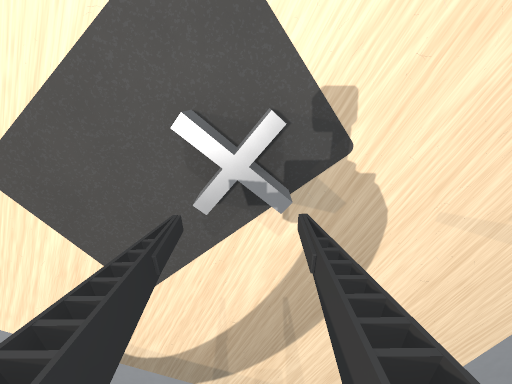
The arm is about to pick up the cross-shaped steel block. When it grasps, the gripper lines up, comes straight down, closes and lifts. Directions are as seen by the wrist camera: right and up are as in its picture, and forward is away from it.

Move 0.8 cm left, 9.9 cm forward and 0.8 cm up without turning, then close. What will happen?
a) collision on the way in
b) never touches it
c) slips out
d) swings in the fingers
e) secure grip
a

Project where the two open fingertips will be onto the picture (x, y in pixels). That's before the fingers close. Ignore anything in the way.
[207, 200] and [270, 199]

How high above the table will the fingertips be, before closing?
1.2 cm
